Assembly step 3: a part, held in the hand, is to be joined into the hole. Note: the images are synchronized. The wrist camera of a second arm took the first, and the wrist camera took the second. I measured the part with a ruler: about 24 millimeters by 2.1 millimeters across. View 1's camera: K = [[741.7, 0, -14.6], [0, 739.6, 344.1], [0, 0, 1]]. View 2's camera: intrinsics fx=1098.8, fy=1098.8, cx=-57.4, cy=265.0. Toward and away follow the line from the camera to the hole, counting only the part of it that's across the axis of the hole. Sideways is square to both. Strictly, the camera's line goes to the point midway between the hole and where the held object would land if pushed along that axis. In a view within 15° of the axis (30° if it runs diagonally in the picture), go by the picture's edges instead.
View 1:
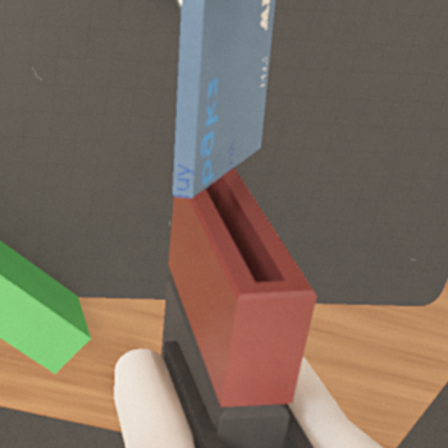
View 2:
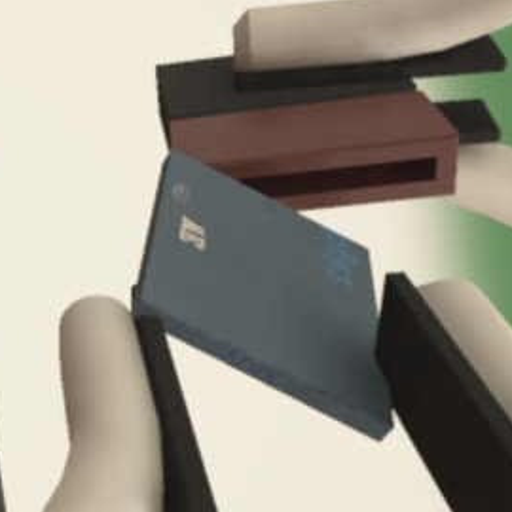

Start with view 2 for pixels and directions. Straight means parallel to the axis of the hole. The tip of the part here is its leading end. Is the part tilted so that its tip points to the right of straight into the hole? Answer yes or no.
yes
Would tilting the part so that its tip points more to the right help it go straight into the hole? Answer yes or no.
no
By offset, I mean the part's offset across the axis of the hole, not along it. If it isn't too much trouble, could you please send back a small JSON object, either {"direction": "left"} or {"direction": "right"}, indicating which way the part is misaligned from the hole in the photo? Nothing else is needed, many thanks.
{"direction": "left"}
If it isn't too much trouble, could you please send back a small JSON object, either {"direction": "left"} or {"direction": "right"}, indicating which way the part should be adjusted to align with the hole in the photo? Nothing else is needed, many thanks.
{"direction": "right"}
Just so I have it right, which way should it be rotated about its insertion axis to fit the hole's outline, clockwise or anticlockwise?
Anticlockwise
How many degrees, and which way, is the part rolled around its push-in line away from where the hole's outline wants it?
33° clockwise.
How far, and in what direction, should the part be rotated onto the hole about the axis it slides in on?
33 degrees counterclockwise
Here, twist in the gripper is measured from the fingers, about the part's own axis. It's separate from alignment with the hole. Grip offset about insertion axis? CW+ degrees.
+27°
